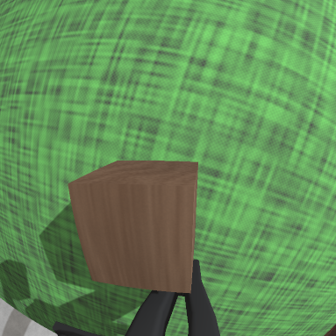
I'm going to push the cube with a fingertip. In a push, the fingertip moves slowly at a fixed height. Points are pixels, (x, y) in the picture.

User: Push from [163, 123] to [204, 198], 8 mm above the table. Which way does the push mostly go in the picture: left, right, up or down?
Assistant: down

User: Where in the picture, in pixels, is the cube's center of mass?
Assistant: [145, 217]

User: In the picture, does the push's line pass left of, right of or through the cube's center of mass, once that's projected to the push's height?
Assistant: Right of it

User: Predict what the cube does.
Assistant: It slides, and turns clockwise by about 30° (seen from above).
